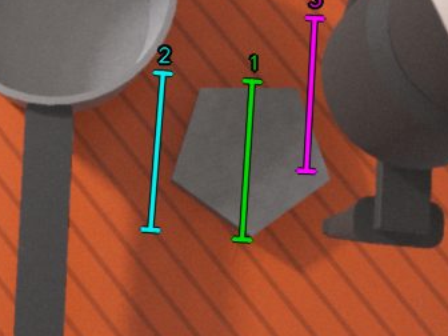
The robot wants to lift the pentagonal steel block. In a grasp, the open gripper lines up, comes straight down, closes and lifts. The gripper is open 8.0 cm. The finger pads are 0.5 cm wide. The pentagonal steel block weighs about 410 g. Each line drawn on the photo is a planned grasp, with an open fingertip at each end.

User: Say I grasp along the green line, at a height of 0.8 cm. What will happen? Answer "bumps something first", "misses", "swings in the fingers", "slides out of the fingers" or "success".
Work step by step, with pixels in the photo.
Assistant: Open fingertips: (241, 239) and (252, 81)
Way in: clear.
The fingers overlap it by 0.5 cm from their tips.
Width at the pads: 7.2 cm
Once gripped, the pads press on it about 20° from head-on.
Weight: about 410 g
Center of mass: (247, 155), 0.4 cm horizontally from the middle of where it's gripped
The pads can hold that.
Answer: success
